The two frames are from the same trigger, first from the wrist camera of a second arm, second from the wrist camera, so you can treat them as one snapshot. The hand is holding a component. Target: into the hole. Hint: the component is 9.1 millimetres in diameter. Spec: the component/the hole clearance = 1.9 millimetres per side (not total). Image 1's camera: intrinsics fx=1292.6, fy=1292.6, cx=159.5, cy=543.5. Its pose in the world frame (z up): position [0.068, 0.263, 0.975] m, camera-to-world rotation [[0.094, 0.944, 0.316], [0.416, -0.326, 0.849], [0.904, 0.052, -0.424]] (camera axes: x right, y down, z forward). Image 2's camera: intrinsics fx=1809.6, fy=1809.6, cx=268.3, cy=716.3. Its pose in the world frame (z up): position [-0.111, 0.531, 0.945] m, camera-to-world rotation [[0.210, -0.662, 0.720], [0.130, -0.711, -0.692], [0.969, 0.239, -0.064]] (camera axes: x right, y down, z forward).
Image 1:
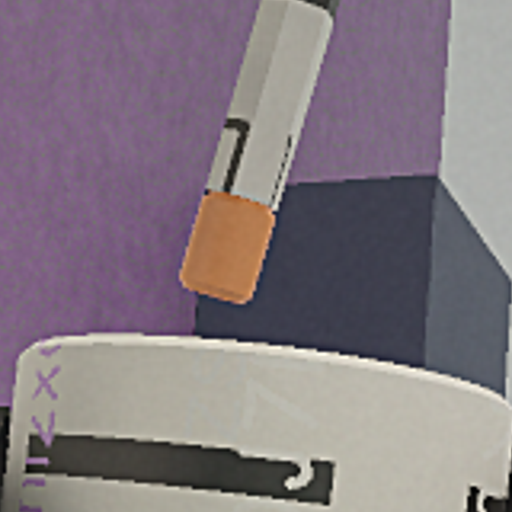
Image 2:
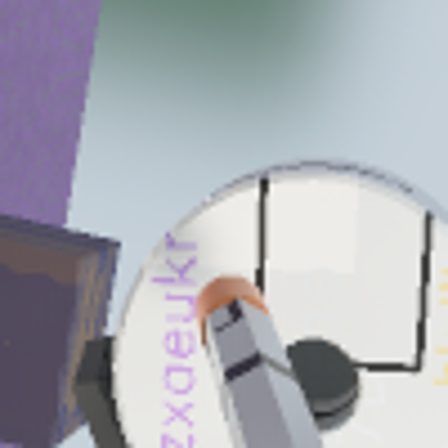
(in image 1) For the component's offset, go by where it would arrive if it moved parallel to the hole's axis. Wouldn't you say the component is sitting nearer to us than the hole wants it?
No

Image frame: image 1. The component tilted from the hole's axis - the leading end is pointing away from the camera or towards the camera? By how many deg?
9° away

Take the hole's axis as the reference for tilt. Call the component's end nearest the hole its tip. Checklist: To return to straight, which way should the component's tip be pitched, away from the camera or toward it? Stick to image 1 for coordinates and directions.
The tip should be pitched 9° toward the camera.

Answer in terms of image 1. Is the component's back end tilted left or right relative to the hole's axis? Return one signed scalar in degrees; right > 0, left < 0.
10

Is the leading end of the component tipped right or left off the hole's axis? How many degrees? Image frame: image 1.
10° left

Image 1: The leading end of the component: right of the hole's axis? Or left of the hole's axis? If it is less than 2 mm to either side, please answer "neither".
Left

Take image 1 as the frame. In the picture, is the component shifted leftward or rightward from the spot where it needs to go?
It's shifted leftward.
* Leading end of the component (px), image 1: [212, 295]
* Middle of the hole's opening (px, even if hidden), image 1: [267, 381]
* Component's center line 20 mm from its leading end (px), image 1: [262, 130]
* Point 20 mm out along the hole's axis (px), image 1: [290, 200]
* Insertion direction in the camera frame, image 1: [-0.13, 0.99, 0.00]
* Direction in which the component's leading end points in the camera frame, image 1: [-0.28, 0.94, 0.16]
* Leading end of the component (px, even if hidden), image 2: [229, 308]
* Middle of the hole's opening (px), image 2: [312, 386]
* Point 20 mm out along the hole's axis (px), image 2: [301, 417]
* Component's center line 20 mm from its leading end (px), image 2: [244, 353]
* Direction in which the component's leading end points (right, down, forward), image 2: [-0.11, -0.47, 0.88]
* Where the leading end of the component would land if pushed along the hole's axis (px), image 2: [238, 295]
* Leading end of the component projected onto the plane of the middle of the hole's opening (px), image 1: [201, 389]
